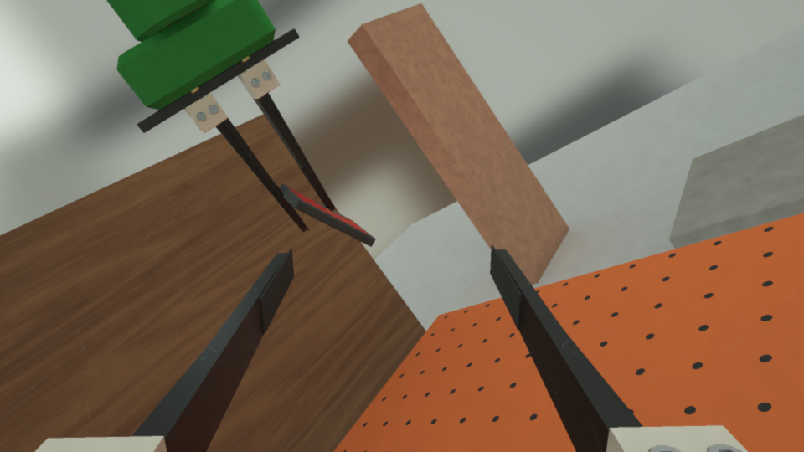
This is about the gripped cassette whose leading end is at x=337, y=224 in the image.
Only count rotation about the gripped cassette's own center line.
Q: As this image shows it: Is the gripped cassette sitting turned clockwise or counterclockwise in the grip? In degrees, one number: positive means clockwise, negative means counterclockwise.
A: -26.6
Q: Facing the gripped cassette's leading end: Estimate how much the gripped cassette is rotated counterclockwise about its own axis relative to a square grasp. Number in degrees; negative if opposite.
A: 26.6
